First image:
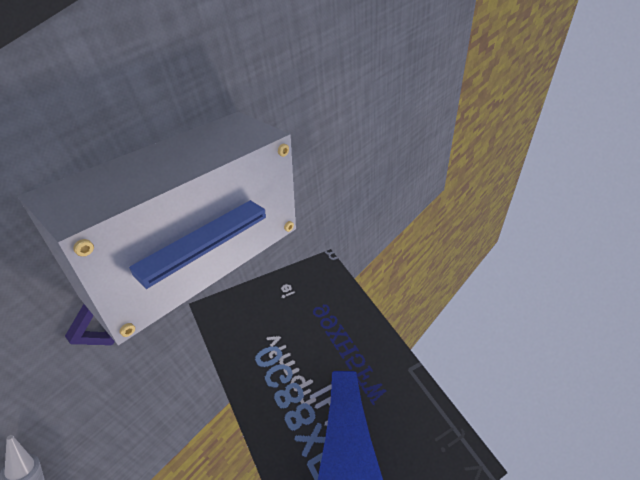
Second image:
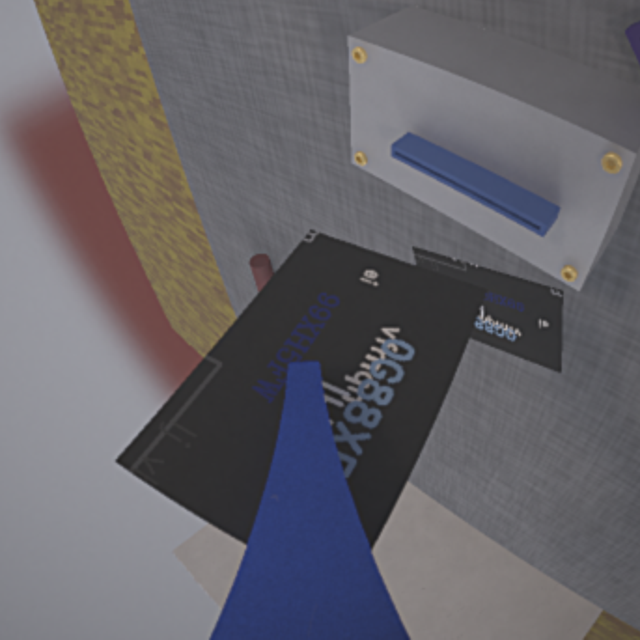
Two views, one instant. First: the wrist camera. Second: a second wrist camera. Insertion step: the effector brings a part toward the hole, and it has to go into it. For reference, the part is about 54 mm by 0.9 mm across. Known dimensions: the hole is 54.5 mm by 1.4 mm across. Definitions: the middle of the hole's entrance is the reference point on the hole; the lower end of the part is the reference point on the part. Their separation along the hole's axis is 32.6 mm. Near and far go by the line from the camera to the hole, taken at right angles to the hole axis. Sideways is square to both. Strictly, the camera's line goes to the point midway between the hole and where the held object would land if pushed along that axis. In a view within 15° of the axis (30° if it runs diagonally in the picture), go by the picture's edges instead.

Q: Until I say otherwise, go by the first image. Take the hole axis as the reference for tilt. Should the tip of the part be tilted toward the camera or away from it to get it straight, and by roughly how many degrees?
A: Toward the camera, 4°
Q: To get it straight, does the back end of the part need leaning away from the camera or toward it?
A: Away from the camera
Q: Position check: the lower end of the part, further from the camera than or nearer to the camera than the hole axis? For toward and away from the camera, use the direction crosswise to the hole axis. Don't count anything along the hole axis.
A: Nearer
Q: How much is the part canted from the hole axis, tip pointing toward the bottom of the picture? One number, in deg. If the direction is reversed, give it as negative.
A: -18
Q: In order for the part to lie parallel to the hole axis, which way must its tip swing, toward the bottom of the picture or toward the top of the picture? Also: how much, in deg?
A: 18° down
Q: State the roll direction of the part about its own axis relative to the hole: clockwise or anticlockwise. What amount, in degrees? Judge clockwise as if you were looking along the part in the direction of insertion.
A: 0°
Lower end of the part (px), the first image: (265, 274)
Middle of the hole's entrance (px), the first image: (211, 245)
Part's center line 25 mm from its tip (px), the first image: (298, 329)
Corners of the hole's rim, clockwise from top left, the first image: (150, 279), (260, 214), (261, 217), (151, 282)
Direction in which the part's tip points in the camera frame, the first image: [-0.50, -0.64, 0.59]
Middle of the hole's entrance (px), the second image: (463, 188)
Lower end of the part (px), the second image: (396, 259)
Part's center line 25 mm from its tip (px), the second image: (359, 321)
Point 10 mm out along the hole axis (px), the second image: (446, 204)
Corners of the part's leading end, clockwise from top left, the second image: (315, 230), (483, 287), (482, 289), (315, 232)
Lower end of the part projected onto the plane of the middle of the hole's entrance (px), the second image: (459, 200)
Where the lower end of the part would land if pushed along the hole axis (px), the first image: (210, 234)
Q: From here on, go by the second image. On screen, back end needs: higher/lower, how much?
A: Higher, 13°
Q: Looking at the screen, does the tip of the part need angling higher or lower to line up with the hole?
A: Lower
